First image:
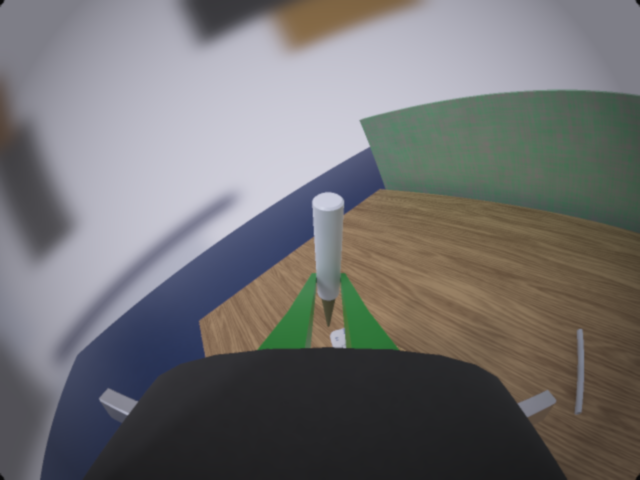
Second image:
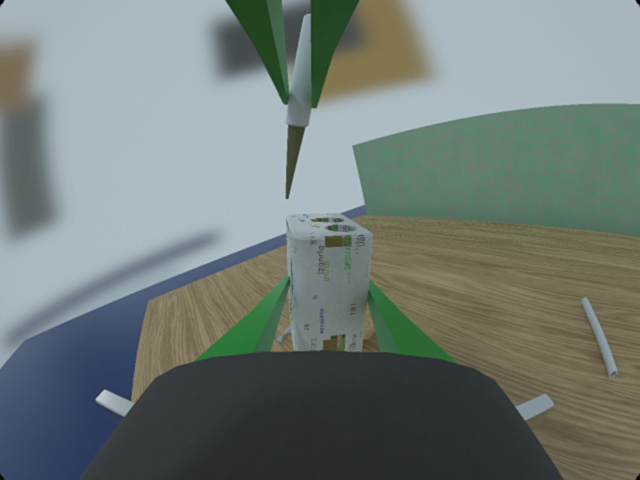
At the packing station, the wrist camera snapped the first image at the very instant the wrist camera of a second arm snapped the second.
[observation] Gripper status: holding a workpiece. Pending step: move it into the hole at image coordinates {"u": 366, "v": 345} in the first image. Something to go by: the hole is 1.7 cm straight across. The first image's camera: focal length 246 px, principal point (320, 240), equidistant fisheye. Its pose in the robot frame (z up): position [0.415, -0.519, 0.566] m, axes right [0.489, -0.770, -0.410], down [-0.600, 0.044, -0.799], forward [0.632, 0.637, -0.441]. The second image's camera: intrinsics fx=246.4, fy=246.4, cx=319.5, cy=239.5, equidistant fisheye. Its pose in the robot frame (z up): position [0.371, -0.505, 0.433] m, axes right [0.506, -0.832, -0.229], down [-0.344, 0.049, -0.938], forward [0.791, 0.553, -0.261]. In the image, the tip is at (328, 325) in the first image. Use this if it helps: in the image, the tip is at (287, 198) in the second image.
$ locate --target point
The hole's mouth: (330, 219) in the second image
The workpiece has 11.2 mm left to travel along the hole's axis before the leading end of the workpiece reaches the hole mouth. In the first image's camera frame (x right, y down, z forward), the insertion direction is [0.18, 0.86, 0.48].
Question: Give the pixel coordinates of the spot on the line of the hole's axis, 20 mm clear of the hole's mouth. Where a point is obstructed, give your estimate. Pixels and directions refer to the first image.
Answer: (364, 330)
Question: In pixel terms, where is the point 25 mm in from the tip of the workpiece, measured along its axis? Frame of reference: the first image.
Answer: (328, 310)
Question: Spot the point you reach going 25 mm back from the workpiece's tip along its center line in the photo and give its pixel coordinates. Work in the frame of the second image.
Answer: (291, 162)
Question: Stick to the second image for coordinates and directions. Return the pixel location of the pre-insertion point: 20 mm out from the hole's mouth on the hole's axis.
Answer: (331, 187)
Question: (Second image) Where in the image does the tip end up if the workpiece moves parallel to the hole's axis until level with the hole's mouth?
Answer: (287, 214)
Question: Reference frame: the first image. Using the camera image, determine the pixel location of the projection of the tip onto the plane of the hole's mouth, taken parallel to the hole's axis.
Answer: (330, 333)
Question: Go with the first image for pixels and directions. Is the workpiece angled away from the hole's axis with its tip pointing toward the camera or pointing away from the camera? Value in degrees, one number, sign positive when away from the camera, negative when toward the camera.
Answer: +15
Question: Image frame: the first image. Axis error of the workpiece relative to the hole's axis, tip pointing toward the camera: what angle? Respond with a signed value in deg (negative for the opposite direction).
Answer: -15
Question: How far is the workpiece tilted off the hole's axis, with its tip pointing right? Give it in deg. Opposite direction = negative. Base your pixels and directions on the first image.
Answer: -8
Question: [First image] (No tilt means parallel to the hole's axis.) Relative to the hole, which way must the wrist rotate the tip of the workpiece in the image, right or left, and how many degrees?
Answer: Right, 8 degrees
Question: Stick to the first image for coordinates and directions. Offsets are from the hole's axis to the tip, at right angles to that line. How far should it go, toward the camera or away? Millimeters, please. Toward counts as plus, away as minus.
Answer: +19 mm
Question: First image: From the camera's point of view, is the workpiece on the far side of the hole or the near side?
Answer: The far side
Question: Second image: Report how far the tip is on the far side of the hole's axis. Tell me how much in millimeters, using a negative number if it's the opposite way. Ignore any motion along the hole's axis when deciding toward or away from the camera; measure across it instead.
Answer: +19
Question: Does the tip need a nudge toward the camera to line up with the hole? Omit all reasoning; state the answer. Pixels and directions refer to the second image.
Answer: yes
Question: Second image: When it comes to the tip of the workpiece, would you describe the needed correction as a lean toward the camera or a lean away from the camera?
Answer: Toward
